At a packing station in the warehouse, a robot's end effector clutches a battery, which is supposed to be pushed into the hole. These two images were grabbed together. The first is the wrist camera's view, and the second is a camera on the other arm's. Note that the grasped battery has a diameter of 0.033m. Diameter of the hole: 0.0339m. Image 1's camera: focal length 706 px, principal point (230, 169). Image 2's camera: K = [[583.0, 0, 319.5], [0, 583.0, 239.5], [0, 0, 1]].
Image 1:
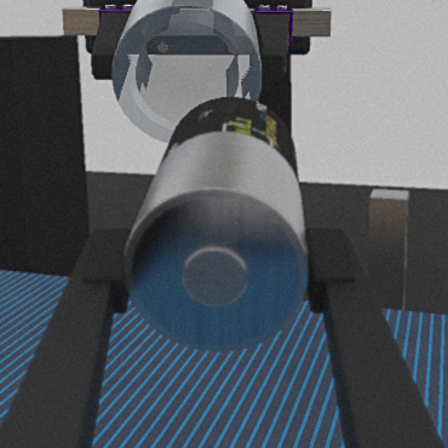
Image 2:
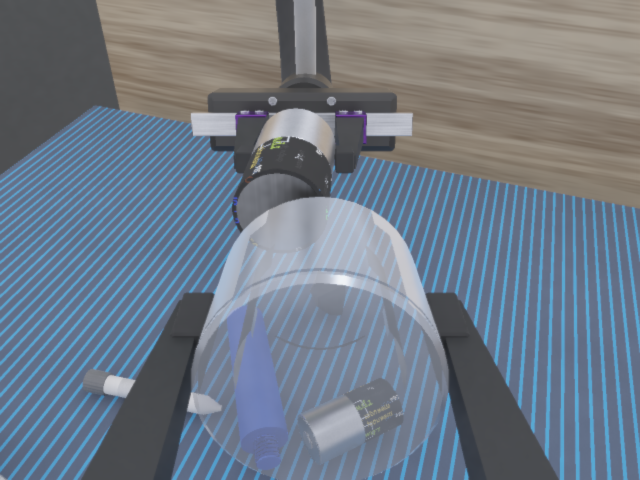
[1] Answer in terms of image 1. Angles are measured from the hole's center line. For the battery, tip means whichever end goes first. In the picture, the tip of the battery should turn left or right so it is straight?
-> left
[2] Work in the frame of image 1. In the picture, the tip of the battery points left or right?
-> right
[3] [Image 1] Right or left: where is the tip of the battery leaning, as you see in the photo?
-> right
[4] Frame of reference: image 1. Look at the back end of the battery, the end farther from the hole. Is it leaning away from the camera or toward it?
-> Toward it
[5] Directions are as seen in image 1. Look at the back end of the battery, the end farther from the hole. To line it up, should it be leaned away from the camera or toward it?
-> Away
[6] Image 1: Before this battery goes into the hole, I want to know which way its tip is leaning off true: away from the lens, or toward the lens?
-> Away from the lens
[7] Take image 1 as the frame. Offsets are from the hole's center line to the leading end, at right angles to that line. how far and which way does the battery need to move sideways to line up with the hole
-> 13.7 mm left
